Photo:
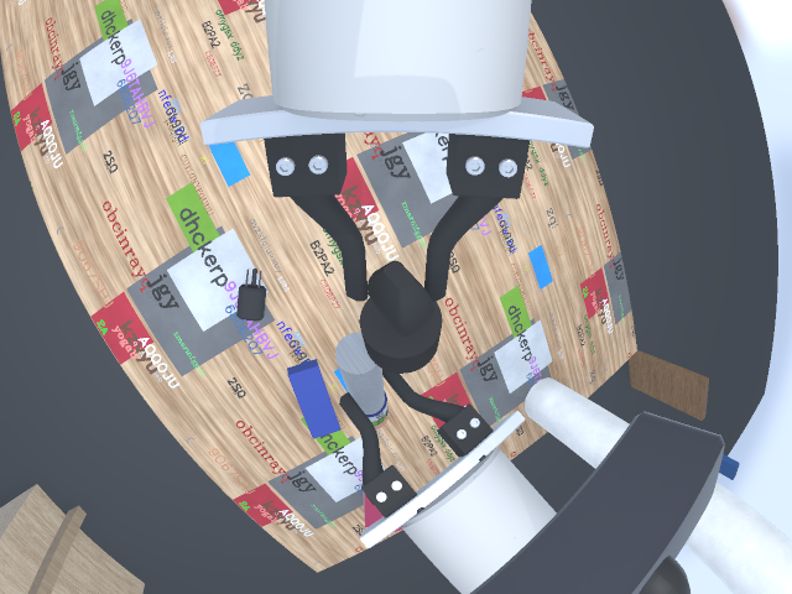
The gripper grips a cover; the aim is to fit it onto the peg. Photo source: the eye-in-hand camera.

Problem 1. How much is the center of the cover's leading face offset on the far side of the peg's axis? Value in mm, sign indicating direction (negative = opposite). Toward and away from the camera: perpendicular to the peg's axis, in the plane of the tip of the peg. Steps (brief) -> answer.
Leading end at (401, 338), peg at (357, 352)
Gap along the axis ≈ 1.6 mm
Pushed straight on, it lands at (401, 340)
Its miss has a component of 8.7 px farther from the camera
Scale that way ≈ 2.35 px/mm
Offset = 8.7 / 2.35 = 3.7 mm
Answer: 3.7

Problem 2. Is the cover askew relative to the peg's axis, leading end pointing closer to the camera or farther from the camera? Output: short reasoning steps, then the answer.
If it were straight, the cover would be seen about 26° from end-on
It's seen about 24° from end-on
Its back end leans 26 - 24 = 2° closer to the camera, so its leading end points farther from the camera
Answer: Farther

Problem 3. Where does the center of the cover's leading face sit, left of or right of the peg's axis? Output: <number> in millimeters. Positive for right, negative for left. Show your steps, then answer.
Leading end at (401, 338), peg at (357, 352)
Gap along the axis ≈ 1.6 mm
Pushed straight on, it lands at (401, 340)
Its miss has a component of 44.8 px right
Scale that way ≈ 2.59 px/mm
Offset = 44.8 / 2.59 = 17.3 mm
Answer: 17.3
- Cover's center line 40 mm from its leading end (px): (399, 282)
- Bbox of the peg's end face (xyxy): [335, 332, 380, 374]
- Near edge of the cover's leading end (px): (405, 373)
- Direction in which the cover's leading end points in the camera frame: [0.03, 0.51, 0.86]
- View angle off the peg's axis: 24 degrees
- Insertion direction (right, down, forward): [0.00, 0.54, 0.84]
